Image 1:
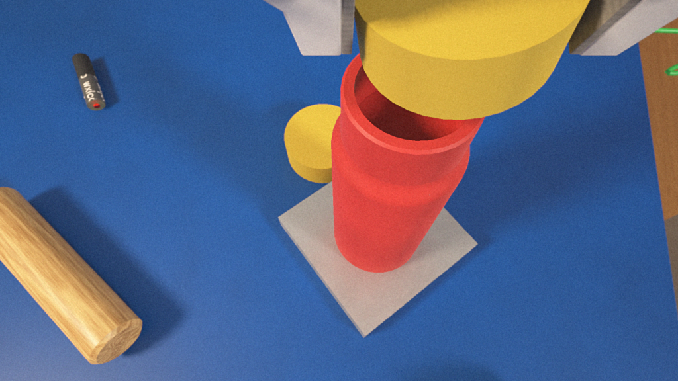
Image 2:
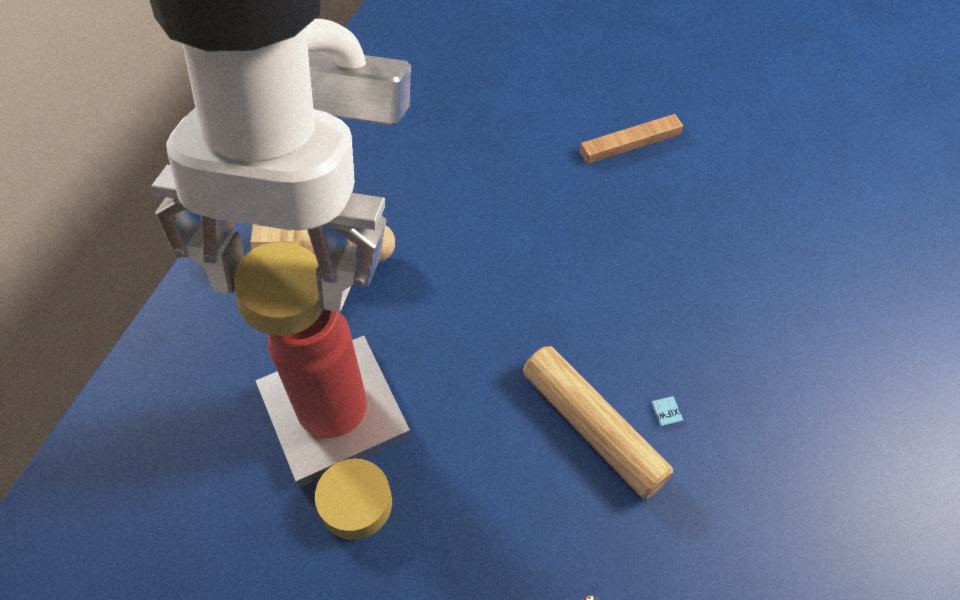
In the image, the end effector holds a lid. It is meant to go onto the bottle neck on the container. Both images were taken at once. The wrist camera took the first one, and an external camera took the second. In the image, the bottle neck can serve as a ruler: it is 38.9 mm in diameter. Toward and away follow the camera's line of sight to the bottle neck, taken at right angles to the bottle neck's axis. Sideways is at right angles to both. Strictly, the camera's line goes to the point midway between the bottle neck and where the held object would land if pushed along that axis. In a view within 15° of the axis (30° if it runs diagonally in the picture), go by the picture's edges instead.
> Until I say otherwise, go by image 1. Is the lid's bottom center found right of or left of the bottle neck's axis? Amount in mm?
right, 5.8 mm
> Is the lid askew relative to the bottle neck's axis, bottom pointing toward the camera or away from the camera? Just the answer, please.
away
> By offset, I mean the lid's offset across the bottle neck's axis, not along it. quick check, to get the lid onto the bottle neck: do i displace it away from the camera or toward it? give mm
toward the camera, 3.8 mm
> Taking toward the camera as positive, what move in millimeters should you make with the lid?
3.8 mm
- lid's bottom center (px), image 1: [455, 38]
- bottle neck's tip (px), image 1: [414, 89]
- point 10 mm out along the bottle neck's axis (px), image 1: [421, 62]
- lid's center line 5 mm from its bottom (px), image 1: [457, 21]
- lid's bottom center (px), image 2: [281, 297]
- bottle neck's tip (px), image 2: [300, 312]
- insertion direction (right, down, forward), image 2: [0.00, 0.53, 0.85]
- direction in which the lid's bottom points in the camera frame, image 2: [-0.16, 0.52, 0.84]
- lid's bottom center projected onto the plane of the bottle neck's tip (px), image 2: [287, 313]
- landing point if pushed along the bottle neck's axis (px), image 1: [439, 84]
